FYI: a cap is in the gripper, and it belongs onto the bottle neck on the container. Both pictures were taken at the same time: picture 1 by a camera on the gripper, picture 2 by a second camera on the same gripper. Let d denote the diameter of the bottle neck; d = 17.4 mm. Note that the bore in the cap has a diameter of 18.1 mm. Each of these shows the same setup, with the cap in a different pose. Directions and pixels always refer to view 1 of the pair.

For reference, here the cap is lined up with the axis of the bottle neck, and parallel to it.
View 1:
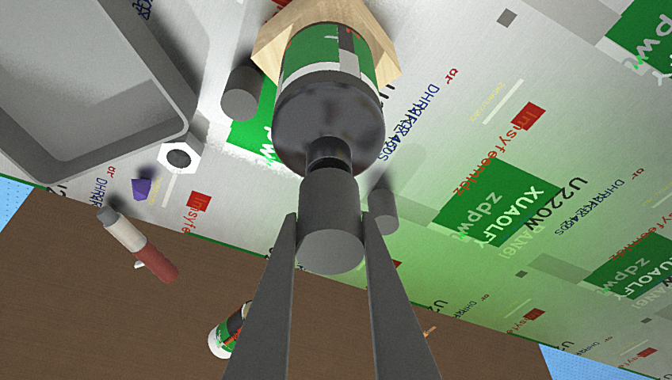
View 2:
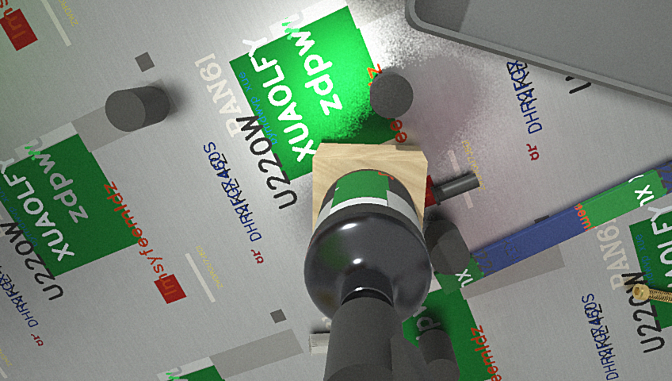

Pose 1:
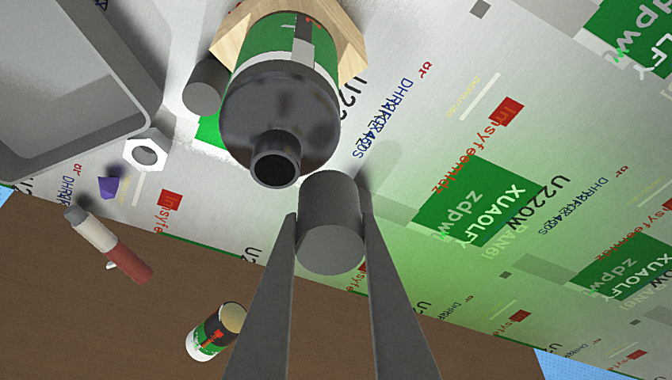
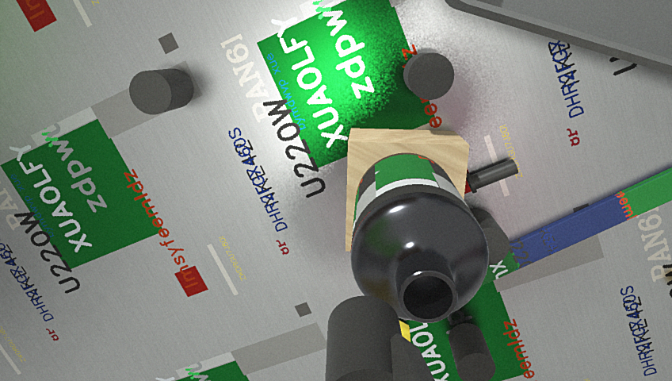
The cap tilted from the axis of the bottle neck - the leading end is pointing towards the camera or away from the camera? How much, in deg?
Away, 4.8 deg
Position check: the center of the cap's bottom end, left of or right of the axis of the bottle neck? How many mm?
Right, 19 mm
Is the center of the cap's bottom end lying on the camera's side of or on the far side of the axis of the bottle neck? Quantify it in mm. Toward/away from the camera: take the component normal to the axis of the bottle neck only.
Far side, 7 mm
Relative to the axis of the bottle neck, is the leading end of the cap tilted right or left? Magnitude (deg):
Left, 0.2 deg
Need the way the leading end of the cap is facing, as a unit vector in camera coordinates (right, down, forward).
[-0.03, -0.59, 0.80]

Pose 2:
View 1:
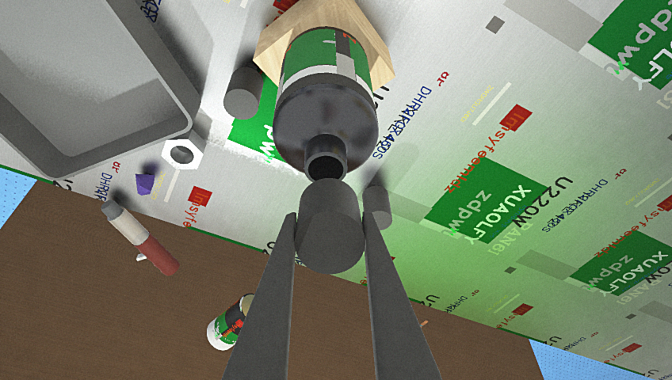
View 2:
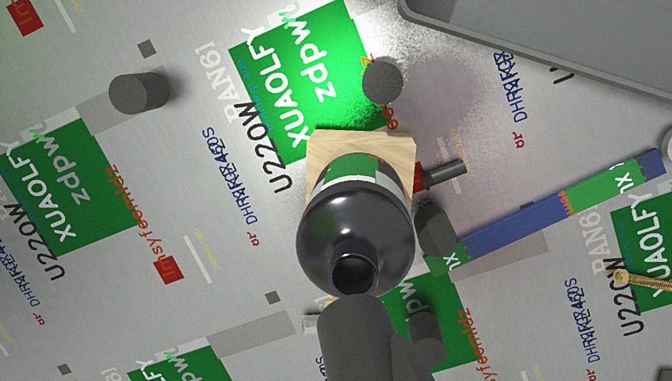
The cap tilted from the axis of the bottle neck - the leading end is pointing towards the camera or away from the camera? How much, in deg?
Away, 20.0 deg
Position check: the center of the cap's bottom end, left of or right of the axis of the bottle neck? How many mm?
Right, 1 mm
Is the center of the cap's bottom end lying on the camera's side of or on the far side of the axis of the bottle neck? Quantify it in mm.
Camera's side, 2 mm
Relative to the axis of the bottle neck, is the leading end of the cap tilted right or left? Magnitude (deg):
Left, 0.3 deg
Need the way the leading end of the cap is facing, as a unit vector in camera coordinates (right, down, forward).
[-0.03, -0.36, 0.93]

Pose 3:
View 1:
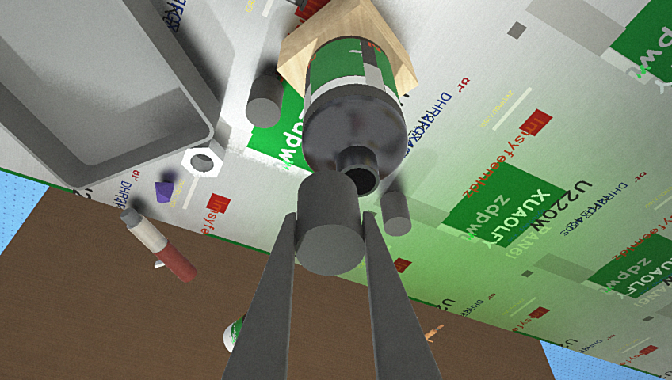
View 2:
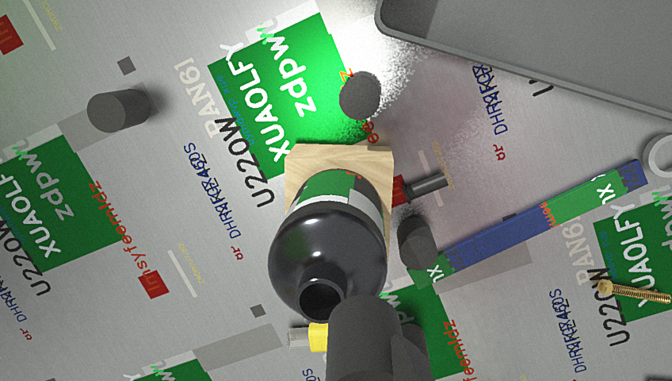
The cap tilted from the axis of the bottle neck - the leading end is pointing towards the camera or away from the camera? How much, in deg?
Away, 5.2 deg
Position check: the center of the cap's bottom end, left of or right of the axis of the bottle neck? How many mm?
Left, 12 mm
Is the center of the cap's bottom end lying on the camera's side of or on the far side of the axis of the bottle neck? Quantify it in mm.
Camera's side, 10 mm
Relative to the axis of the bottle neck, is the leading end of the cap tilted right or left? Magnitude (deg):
Left, 1.8 deg
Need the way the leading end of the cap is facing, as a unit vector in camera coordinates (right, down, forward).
[-0.05, -0.58, 0.81]
